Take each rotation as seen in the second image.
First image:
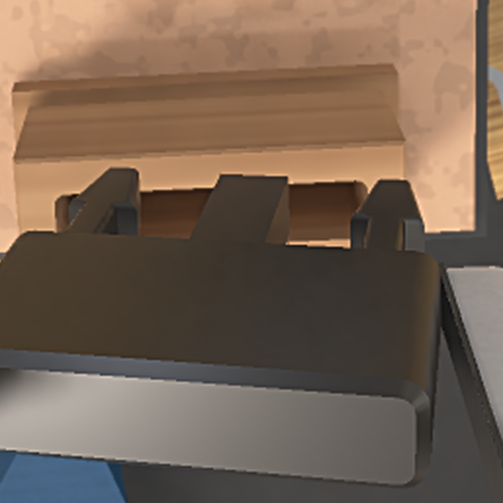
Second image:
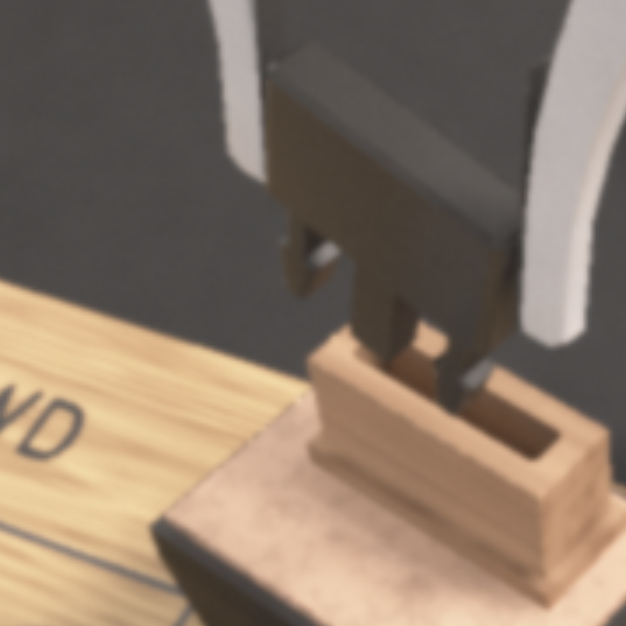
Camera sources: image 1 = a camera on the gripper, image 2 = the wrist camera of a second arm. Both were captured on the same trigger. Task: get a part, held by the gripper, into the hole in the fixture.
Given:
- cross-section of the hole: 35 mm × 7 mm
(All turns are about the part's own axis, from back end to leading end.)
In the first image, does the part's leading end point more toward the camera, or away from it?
Away
